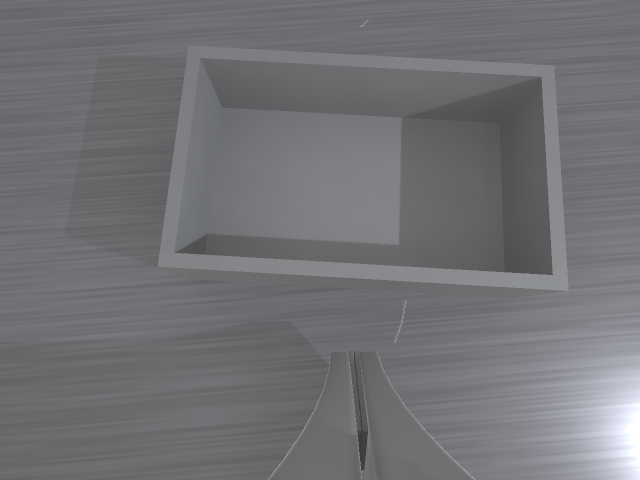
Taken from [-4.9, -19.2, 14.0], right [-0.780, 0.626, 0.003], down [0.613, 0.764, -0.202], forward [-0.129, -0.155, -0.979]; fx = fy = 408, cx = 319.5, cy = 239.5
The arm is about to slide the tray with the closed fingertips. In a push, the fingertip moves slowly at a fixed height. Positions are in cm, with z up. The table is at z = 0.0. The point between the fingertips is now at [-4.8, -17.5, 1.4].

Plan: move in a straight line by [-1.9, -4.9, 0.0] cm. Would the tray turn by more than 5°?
Yes.
